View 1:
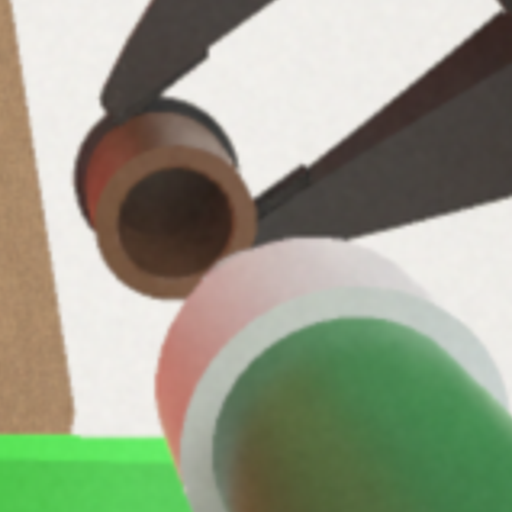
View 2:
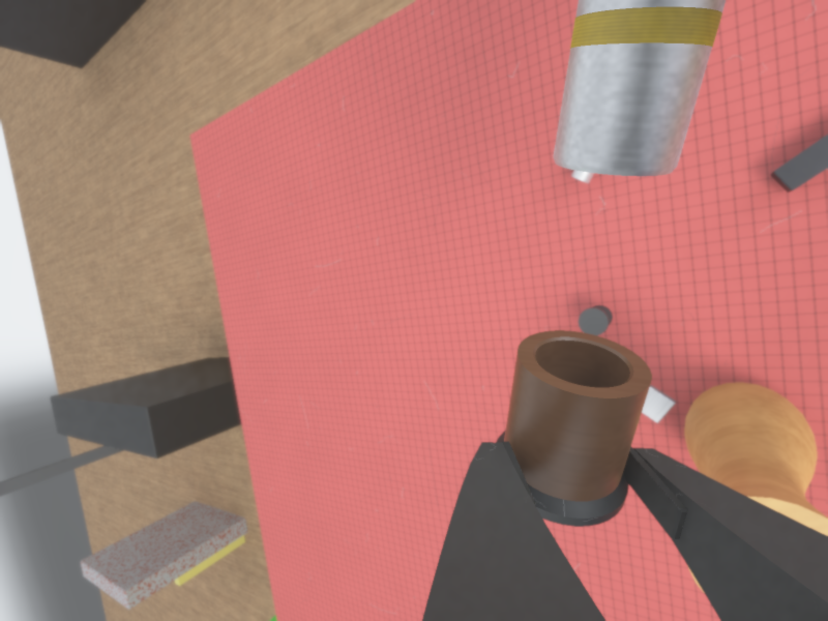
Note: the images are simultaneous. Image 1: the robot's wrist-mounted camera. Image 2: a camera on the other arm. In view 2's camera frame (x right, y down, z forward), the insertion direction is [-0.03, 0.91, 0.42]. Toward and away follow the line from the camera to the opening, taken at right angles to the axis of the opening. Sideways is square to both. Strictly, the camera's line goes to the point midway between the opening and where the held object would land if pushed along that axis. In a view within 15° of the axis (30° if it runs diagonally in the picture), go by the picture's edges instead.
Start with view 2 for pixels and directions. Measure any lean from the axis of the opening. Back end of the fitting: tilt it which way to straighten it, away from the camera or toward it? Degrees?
Away from the camera, 3°

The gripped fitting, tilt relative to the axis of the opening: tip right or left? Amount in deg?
Left, 1 deg

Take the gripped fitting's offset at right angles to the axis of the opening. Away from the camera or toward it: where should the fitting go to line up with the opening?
Away from it
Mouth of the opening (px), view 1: (175, 224)
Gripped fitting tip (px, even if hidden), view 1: (256, 312)
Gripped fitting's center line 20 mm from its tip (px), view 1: (310, 391)
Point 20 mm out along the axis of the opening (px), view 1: (198, 280)
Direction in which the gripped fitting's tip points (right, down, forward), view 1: [-0.07, -0.24, 0.97]
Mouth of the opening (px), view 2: (581, 359)
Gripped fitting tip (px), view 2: (611, 165)
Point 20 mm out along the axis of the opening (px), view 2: (611, 228)
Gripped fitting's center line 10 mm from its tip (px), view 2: (633, 66)
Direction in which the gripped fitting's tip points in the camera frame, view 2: [-0.02, 0.88, 0.47]
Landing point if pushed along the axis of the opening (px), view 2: (567, 371)
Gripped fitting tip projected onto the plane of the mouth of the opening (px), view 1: (213, 228)

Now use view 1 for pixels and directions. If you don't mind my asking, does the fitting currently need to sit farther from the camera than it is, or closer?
closer

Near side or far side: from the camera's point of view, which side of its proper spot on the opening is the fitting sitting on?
Far side
